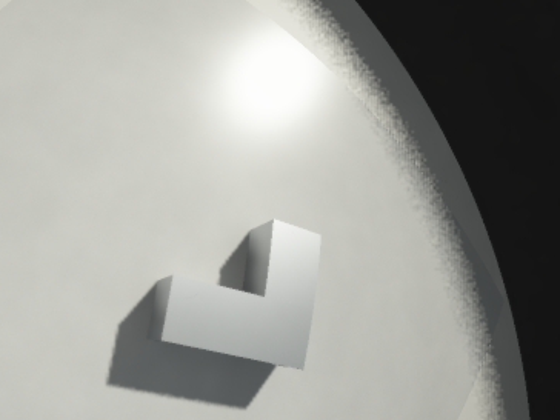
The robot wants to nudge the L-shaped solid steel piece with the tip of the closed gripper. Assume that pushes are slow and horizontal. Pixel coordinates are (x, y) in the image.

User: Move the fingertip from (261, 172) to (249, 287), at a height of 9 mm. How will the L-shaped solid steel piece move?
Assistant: It slides along with almost no turn.

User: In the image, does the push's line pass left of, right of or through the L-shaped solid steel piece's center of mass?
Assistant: Through it

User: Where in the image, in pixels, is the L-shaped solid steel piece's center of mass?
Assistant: (249, 305)
